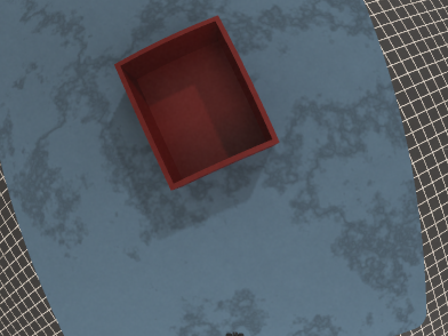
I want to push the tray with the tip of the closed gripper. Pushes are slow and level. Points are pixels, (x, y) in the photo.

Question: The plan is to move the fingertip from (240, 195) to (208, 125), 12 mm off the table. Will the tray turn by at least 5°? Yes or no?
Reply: No
